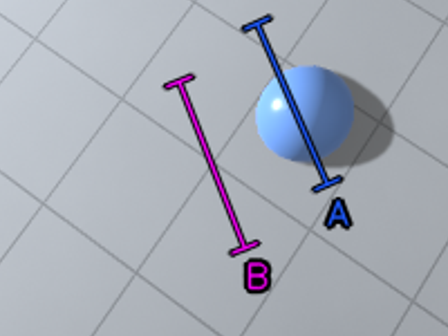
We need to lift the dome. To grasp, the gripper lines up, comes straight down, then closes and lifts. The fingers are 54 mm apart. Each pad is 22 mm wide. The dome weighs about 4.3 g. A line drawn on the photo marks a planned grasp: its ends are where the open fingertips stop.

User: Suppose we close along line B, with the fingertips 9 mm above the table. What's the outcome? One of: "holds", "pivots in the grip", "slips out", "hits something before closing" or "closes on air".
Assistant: closes on air
